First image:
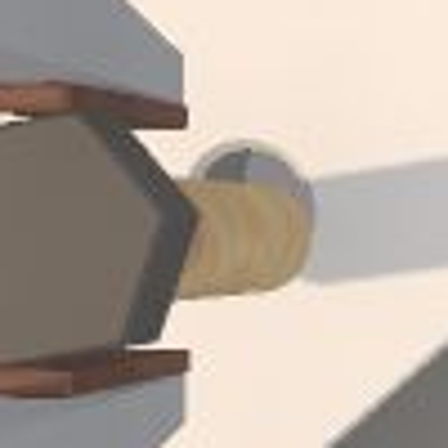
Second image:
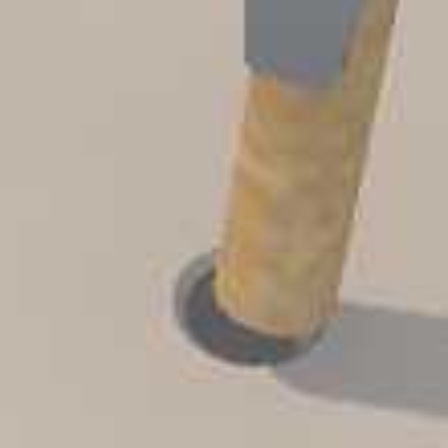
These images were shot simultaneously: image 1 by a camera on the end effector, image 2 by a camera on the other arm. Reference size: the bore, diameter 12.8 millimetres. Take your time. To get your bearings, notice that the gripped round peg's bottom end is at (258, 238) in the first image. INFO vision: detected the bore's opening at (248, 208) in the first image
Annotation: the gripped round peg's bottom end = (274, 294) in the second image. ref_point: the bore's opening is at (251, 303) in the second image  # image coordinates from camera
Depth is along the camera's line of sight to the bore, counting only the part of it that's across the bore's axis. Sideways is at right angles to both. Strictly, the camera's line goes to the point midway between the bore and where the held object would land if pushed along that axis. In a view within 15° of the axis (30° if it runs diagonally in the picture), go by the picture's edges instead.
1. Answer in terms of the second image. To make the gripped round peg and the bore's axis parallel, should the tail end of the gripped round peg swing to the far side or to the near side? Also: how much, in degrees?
10° to the near side
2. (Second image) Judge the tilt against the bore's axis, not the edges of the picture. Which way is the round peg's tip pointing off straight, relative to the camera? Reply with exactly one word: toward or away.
toward
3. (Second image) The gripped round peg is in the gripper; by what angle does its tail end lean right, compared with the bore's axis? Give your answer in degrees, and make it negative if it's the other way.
3
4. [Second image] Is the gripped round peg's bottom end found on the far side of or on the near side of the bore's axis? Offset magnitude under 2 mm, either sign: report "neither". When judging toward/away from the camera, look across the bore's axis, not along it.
near side
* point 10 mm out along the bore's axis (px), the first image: (219, 225)
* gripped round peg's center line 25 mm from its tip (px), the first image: (183, 239)
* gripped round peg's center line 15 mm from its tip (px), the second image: (299, 166)
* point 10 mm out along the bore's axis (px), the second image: (258, 234)
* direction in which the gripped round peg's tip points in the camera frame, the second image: [-0.13, 0.87, 0.47]
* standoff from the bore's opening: 0.0052 m
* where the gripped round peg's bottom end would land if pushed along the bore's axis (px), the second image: (270, 329)
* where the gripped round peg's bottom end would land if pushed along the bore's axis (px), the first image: (272, 229)
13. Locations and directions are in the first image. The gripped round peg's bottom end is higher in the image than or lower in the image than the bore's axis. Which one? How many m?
0.0034 m lower
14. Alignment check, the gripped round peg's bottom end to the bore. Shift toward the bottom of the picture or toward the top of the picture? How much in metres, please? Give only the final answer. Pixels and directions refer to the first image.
0.0034 m up
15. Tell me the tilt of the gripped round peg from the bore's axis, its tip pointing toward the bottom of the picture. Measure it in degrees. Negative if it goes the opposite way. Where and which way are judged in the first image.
9
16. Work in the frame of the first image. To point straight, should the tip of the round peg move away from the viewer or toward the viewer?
toward
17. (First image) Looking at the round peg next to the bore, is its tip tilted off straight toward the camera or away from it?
Its tip is tilted off away from the camera.
